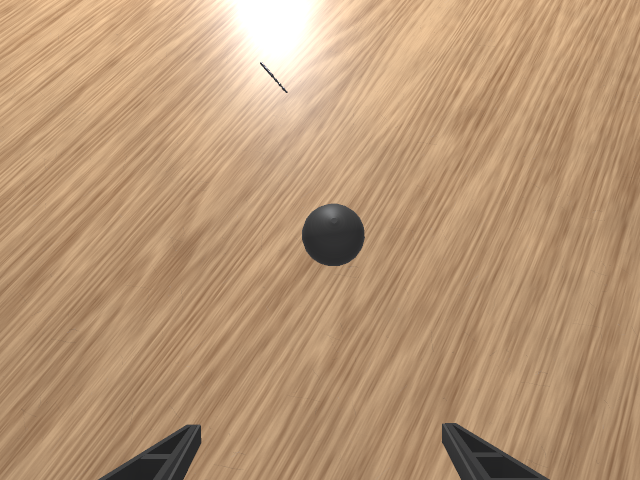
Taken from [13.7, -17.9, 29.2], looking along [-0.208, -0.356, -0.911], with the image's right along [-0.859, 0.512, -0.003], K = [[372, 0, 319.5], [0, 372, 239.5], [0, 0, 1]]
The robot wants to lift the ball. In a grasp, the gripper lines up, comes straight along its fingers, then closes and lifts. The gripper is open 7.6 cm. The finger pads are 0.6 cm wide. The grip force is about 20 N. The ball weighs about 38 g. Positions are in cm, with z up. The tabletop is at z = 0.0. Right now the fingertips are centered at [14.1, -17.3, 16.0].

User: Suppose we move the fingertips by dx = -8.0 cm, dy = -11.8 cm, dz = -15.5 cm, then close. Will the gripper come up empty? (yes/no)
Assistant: no

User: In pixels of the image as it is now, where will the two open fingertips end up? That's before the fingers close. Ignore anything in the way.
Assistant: [286, 234] and [375, 233]

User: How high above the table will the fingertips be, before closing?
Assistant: 0.5 cm

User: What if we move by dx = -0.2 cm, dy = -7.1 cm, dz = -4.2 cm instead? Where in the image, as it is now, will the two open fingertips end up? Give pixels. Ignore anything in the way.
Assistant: [172, 284] and [327, 283]
